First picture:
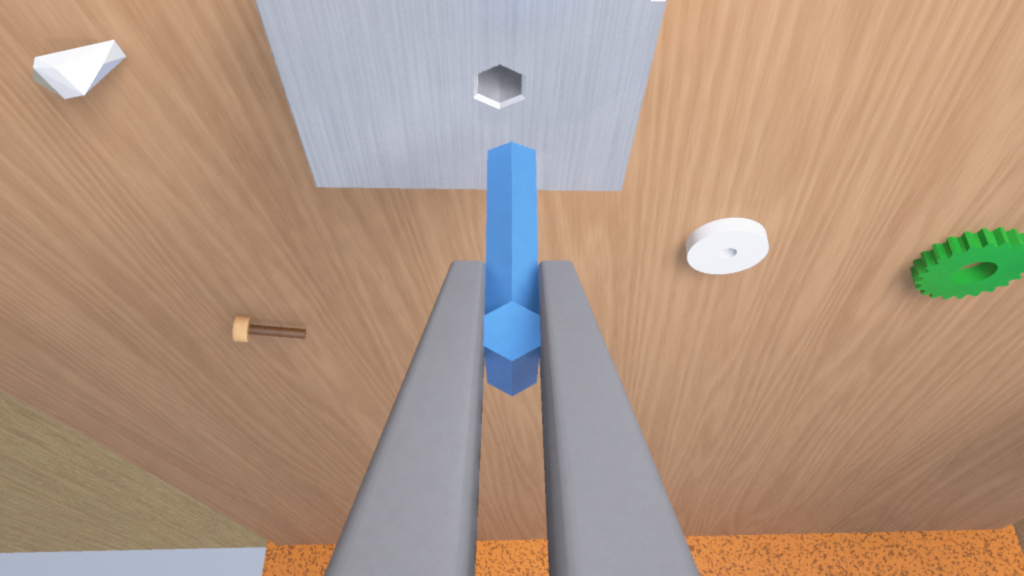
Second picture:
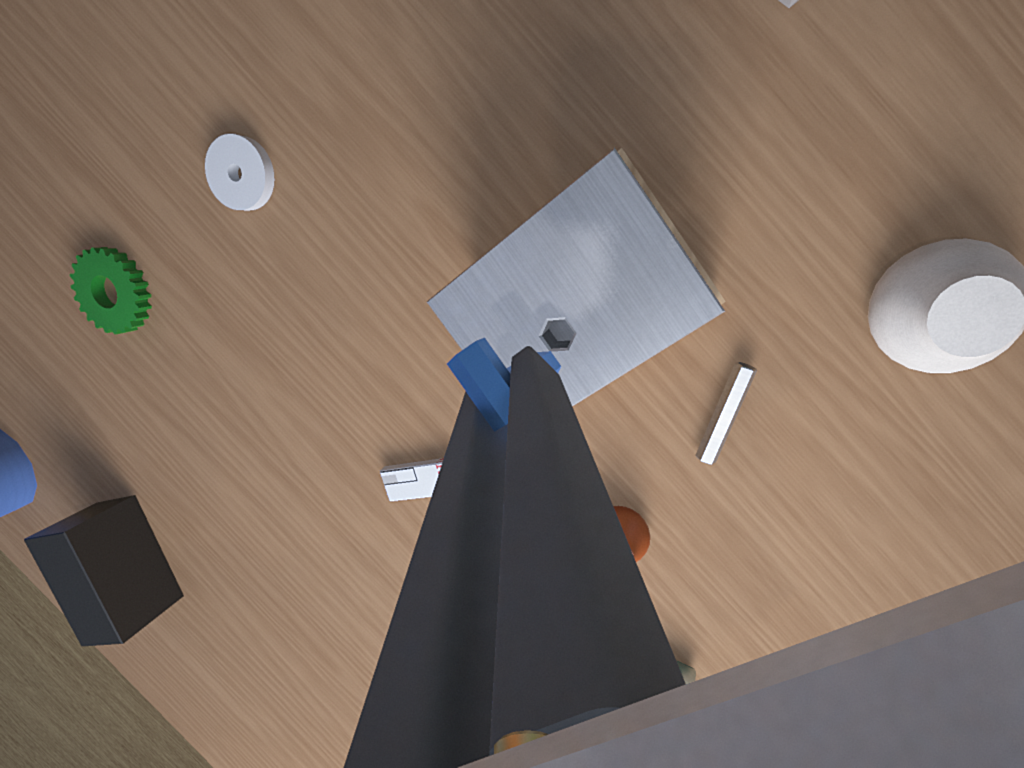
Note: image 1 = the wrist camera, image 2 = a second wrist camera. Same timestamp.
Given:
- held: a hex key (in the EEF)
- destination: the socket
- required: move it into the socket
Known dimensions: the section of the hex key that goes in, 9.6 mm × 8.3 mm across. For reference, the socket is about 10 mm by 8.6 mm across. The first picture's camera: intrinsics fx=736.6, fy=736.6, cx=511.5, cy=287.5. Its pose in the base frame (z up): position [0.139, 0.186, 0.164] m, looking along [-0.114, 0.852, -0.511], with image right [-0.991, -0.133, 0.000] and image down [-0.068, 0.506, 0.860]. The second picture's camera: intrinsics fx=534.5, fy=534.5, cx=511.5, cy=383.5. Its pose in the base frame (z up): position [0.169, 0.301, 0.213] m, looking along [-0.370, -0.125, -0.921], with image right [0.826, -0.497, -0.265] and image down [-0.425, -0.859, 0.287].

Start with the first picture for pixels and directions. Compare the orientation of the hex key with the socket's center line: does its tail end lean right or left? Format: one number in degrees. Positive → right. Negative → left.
0
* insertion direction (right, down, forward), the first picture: [0.00, -0.86, 0.51]
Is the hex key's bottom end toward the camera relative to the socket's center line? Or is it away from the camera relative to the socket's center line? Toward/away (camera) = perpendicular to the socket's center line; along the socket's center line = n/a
toward
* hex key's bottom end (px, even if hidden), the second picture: [544, 366]
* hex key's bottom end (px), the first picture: [511, 156]
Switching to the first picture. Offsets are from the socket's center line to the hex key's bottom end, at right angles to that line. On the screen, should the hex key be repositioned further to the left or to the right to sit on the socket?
It should be repositioned further to the left.
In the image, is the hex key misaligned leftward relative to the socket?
No
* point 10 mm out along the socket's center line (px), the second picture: [550, 341]
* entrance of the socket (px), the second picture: [557, 334]
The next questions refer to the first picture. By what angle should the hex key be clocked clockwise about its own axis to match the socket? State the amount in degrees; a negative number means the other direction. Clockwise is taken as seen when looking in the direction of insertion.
1
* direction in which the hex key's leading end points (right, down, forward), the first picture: [0.00, -0.90, 0.44]
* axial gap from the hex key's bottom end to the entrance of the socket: 20.6 mm
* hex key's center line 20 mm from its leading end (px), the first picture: [511, 257]
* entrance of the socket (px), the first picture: [499, 87]
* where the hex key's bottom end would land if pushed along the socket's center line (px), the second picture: [558, 349]
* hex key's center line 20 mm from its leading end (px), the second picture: [521, 383]
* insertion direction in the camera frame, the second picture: [0.26, -0.29, 0.92]
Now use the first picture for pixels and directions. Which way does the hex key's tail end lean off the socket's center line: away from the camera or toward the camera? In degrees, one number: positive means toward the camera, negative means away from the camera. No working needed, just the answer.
-5
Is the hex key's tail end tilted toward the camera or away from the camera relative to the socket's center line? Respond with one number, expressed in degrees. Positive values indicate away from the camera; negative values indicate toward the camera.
5
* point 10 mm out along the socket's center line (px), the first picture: [499, 125]
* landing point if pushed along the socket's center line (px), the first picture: [511, 72]
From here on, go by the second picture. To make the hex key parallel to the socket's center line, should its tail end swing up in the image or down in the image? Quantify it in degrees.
4° down
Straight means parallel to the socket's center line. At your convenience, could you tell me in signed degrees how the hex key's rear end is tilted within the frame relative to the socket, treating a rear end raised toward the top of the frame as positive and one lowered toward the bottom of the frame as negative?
+4°
